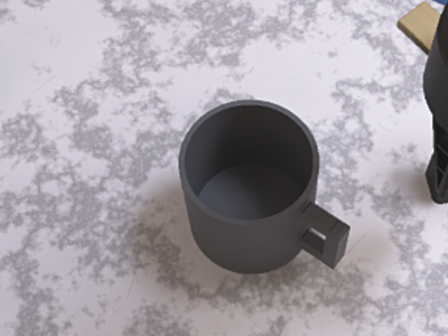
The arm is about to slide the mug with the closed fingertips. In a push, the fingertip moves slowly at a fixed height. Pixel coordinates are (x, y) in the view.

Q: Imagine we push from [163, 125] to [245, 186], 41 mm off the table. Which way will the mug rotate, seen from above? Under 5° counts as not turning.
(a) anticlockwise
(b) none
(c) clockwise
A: b
